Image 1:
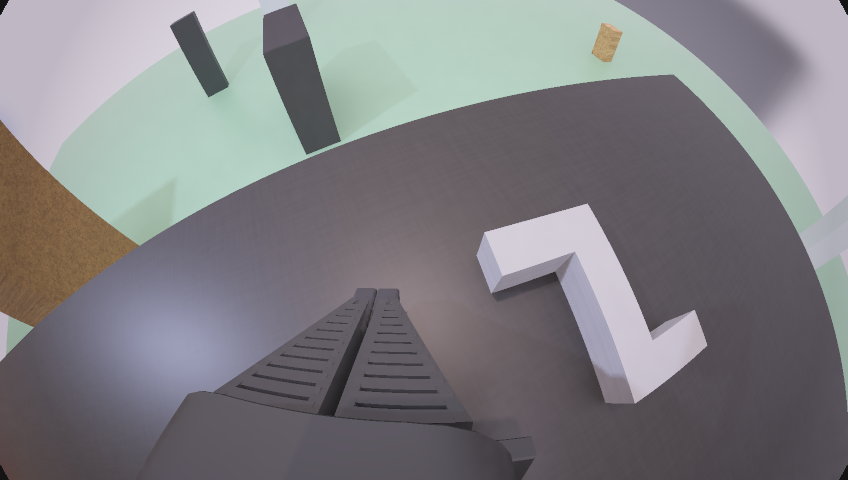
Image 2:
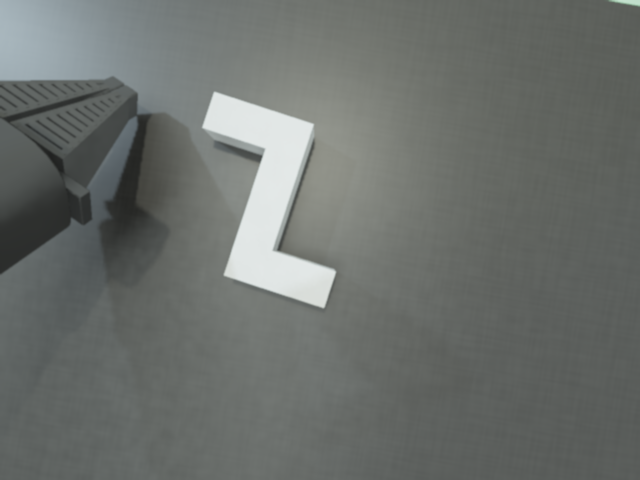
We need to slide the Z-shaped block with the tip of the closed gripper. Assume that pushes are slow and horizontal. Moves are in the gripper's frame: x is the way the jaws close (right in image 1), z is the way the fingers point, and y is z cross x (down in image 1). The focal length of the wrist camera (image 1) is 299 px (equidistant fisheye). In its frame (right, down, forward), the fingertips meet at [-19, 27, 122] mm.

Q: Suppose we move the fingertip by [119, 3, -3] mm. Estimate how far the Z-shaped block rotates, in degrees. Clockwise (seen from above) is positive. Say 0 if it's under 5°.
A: 0

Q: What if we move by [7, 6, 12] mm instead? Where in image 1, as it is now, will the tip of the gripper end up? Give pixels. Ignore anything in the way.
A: [398, 301]

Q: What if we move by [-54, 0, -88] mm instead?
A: [156, 460]
